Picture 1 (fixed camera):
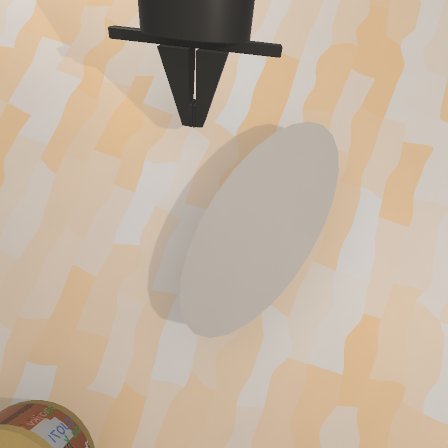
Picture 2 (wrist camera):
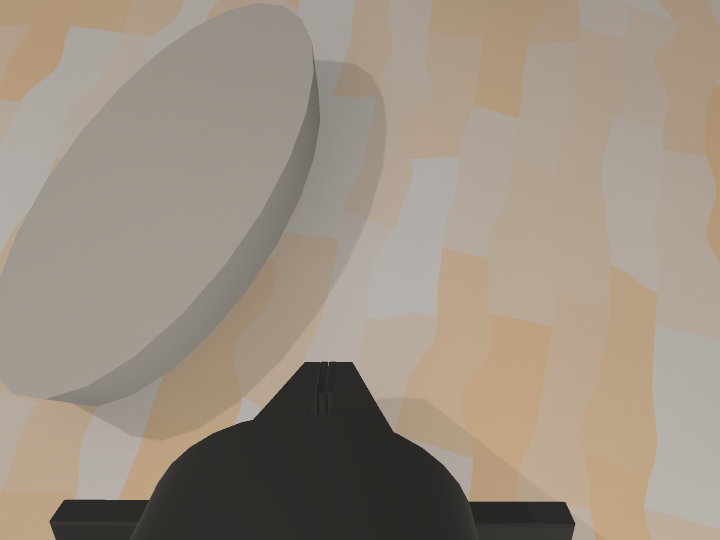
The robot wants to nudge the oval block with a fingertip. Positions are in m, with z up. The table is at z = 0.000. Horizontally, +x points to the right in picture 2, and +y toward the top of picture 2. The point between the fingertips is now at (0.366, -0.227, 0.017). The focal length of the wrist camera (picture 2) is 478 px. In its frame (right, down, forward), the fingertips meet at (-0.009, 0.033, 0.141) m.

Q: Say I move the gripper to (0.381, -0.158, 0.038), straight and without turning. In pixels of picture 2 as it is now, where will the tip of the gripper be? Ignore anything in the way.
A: (380, 143)

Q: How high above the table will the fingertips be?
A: 0.038 m

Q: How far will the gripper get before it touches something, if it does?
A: All the way

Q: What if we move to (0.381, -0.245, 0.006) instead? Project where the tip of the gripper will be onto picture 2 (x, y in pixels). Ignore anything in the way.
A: (379, 445)

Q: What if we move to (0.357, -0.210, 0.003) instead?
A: (307, 334)

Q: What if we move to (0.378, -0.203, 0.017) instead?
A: (370, 305)

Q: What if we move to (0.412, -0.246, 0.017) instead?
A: (493, 451)
